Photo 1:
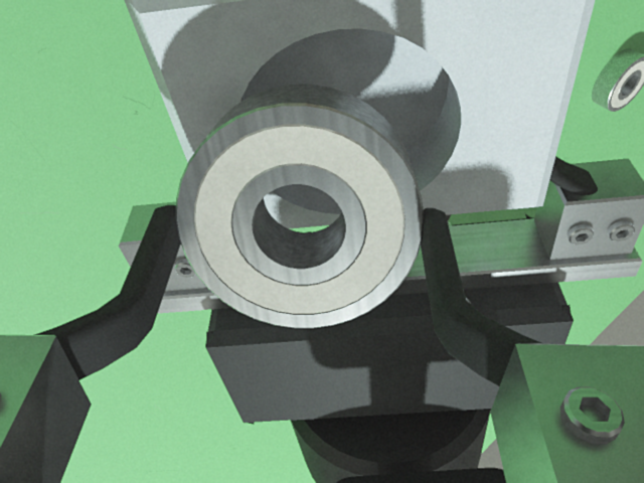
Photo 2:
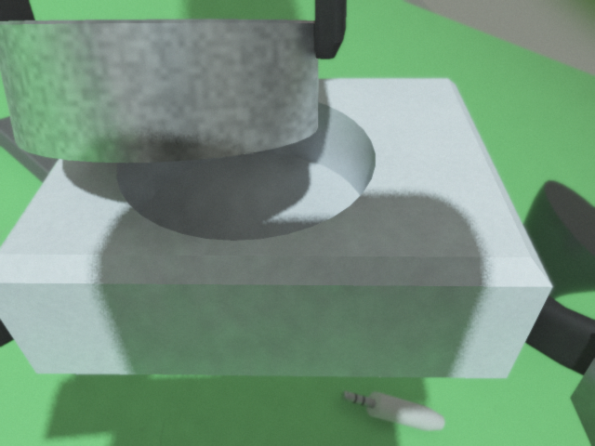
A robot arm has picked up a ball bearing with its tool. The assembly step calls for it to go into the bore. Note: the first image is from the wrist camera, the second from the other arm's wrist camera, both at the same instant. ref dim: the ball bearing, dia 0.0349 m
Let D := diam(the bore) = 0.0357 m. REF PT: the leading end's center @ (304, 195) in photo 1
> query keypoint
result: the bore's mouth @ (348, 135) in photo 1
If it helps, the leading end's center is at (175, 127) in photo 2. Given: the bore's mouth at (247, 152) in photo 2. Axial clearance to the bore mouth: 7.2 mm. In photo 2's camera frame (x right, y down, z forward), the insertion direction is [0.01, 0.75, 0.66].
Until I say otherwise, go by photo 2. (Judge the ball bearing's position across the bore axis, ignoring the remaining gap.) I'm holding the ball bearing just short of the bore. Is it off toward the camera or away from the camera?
It's off toward the camera.
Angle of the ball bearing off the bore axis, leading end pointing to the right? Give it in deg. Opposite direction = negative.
-4
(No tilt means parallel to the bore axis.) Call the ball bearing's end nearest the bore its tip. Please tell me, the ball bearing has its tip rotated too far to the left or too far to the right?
Too far to the left.
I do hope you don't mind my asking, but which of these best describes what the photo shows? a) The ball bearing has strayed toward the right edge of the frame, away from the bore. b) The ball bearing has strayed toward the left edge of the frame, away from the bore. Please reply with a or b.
b
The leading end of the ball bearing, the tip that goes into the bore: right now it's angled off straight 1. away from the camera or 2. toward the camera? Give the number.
2
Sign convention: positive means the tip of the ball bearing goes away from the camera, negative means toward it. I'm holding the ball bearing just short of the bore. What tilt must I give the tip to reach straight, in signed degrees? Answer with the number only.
20
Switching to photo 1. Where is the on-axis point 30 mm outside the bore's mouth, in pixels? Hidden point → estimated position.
(358, 284)
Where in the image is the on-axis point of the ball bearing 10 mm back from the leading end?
(299, 222)
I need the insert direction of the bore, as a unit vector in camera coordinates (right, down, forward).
[-0.01, -0.74, 0.67]
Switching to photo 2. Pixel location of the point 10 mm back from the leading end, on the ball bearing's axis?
(167, 40)
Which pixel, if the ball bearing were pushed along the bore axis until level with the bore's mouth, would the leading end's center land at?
(185, 174)
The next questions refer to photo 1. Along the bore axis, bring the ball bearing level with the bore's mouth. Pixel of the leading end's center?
(305, 165)
